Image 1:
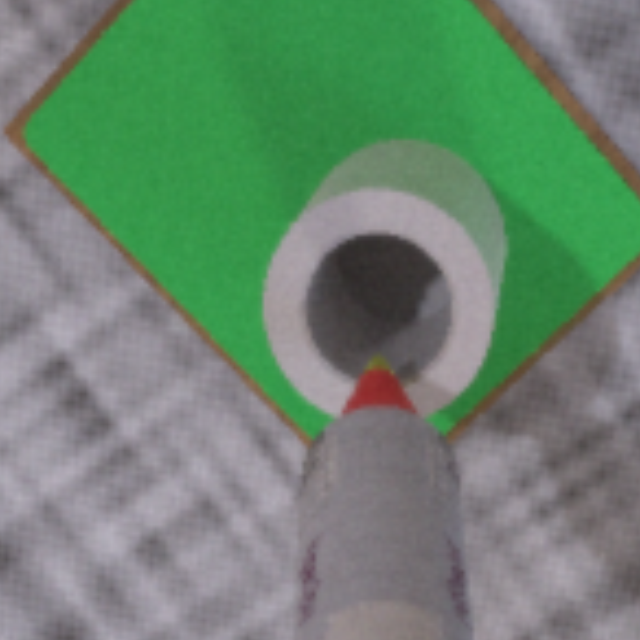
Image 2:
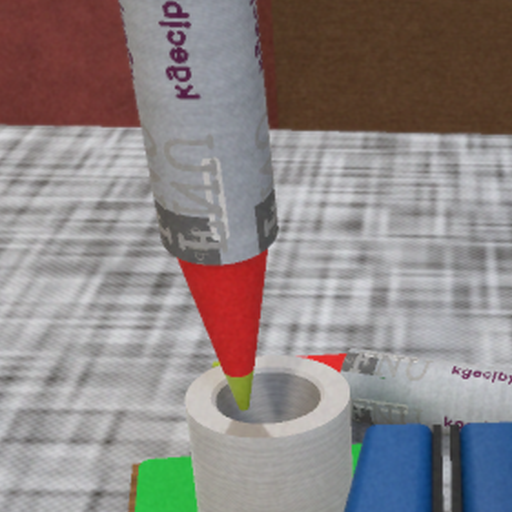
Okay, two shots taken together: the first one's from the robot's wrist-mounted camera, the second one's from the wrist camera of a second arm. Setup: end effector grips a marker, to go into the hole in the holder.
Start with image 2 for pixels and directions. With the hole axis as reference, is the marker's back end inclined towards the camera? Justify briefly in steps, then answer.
If it were straight, the marker would be seen about 59° from end-on
It's seen about 50° from end-on
Its back end leans 59 - 50 = 9° towards the camera, so its leading end points away from the camera
So: Yes

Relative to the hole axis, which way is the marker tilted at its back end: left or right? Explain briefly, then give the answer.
Leading end at (244, 407)
50 mm back along its center line: (206, 133)
If it were straight, that would be at (217, 108)
The difference has a component of 12.7 px left
At about 7.2 px/mm, that's 12.7 / 7.2 = 1.8 mm
Its back end leans asin(1.8 / 50) = 2° that way, so its leading end points right
So: Left

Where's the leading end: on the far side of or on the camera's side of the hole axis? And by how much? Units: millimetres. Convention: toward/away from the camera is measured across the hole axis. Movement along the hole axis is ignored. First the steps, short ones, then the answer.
Image 2: leading end at (244, 407), hole at (268, 394)
Image 1: leading end at (378, 361), hole at (378, 311)
Let g be the gap along the axis, d the offset away from image 2's camera, and s the offset to the right in image 2
s ≈ -4.2 mm
In image 2 it looks -1.9 mm out along the axis: 0.87 g + 0.5 d + 0.01 s = -1.9
In image 1 it looks 2.3 mm across the axis (right is positive): -0.93 d + 0.38 s = 2.3
Solving: g = 0.3 mm, d = -4.2 mm
So: 4.2 mm to the camera's side

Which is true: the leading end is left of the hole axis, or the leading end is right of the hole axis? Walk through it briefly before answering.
Leading end at (244, 407), hole at (268, 394)
Gap along the axis ≈ 0.3 mm
Pushed straight in, it lands at (244, 408)
Its miss has a component of 25.1 px left
Scale that way ≈ 6.02 px/mm
Offset = 25.1 / 6.02 = 4.2 mm
So: Left
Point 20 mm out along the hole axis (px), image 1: (362, 349)
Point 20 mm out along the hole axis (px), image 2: (260, 286)
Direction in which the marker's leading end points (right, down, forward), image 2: [-0.02, 0.73, 0.69]
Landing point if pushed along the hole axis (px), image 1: (378, 361)

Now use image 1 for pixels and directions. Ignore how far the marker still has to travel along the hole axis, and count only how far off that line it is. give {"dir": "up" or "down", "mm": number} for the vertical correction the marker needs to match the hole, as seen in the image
{"dir": "up", "mm": 5.9}

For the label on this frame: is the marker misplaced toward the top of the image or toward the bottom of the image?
Bottom

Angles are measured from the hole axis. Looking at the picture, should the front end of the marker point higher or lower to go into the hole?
lower
